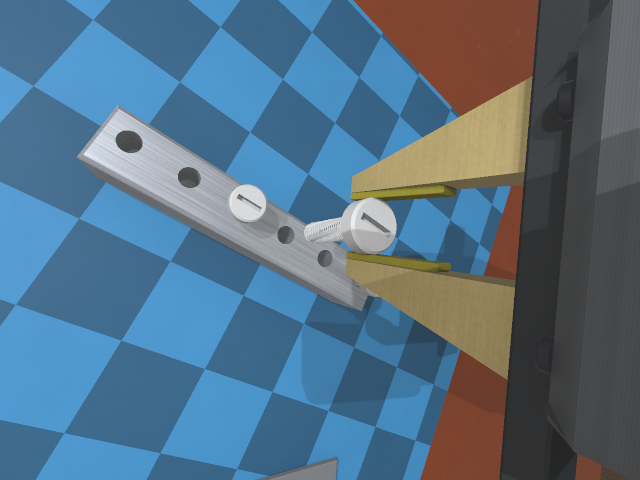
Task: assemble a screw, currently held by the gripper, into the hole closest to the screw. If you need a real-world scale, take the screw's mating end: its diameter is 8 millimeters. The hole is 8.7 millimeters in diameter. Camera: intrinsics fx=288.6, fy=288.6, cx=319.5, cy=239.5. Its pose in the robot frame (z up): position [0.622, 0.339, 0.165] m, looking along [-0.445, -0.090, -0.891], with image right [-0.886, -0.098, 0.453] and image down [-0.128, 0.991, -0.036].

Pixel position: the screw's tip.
x=313, y=232
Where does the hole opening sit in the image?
x=285, y=235
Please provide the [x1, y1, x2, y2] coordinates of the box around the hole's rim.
[277, 226, 294, 244]
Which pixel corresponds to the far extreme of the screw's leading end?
x=321, y=231
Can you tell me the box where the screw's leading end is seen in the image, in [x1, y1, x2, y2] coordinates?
[304, 222, 321, 242]
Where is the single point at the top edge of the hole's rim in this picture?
x=284, y=226
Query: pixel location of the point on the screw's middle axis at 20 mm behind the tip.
x=339, y=229
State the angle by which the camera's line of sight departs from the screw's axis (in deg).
26°
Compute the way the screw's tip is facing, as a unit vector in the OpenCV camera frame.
[-0.45, 0.03, 0.89]
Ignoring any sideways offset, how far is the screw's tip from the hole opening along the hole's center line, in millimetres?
30.0 mm
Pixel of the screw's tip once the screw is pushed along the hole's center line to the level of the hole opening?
x=285, y=236
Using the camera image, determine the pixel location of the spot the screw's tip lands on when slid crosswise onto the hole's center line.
x=313, y=231
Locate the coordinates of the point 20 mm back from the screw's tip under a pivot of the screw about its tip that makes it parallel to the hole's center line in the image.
x=339, y=229
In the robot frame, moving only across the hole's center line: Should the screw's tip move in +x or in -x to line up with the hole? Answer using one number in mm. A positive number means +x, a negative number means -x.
+0.1
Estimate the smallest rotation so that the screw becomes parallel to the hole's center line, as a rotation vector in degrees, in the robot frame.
[1, 0, 0]
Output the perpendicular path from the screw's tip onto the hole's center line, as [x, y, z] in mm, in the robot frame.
[0.1, -0.7, 0.0]
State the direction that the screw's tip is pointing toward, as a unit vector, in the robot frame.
[0.00, -0.01, -1.00]
